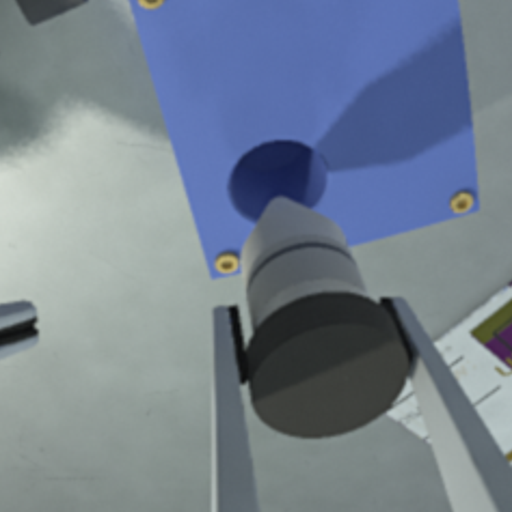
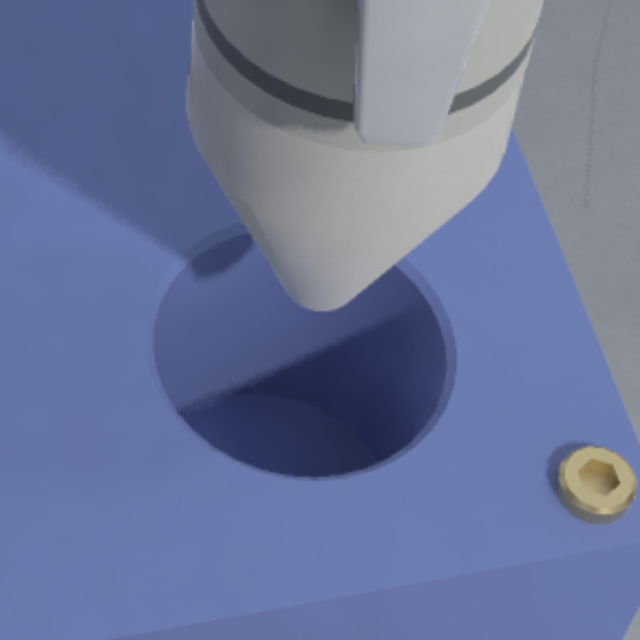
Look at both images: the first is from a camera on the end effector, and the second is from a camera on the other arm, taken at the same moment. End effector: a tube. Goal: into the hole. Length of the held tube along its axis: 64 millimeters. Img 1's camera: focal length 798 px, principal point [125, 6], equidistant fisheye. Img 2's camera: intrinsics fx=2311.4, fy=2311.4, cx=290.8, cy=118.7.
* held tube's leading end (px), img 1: [279, 207]
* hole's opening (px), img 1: [279, 184]
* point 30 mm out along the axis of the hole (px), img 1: [296, 252]
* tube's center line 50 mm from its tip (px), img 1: [317, 336]
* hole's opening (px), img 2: [301, 342]
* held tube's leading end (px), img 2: [319, 281]
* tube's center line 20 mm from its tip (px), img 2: [345, 124]
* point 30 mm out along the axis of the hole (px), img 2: [354, 124]
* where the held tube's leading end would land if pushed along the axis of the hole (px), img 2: [301, 356]
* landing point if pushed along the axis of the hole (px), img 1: [274, 184]
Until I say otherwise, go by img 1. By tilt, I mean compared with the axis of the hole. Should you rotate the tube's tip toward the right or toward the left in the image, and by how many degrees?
Toward the right, 2°
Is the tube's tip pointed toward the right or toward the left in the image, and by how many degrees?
Toward the left, 2°
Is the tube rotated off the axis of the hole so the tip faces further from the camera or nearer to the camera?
further
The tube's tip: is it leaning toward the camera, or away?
away
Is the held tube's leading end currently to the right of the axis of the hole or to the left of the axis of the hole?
left
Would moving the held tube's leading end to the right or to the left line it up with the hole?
right
